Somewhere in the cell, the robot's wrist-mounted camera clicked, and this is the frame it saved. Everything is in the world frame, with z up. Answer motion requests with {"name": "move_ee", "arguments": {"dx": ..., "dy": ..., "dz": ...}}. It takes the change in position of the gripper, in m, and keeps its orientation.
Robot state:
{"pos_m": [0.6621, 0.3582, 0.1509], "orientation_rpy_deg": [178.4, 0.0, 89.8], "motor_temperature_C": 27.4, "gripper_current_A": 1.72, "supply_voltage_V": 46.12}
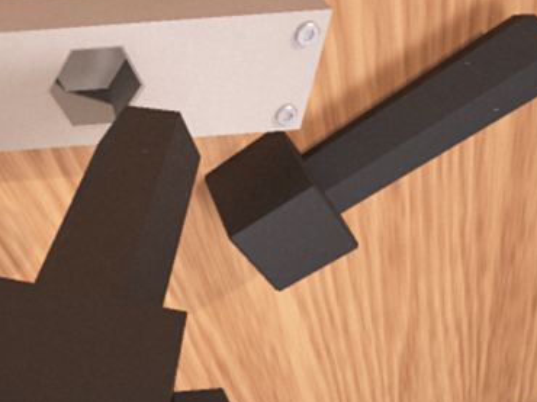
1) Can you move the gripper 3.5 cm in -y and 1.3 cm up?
{"name": "move_ee", "arguments": {"dx": 0.0000, "dy": -0.0350, "dz": 0.0130}}

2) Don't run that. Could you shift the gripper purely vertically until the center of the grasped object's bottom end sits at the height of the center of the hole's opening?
{"name": "move_ee", "arguments": {"dx": 0.0000, "dy": 0.0000, "dz": -0.0328}}

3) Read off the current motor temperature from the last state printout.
27.4 C
